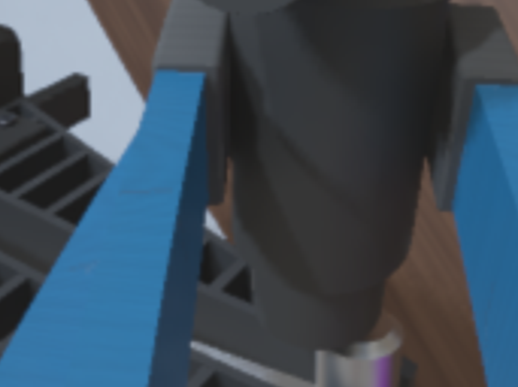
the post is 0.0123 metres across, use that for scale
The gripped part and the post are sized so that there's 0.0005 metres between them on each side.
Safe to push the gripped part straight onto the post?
No. Swing the gripped part's back end 10.1° further from the camera, pivoting on its leading end. Shift the gripped part 6 mm to the right and 1 mm further from the camera. Then slide it straight on.

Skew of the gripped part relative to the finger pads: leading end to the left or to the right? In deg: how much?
0.0°
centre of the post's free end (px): [361, 322]
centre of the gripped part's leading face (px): [317, 301]
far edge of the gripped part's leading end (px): [321, 257]
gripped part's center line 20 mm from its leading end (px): [325, 189]
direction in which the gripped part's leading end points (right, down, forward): [-0.10, 0.80, 0.59]
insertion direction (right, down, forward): [-0.06, 0.90, 0.44]
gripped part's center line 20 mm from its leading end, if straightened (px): [321, 173]
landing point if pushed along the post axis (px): [316, 323]
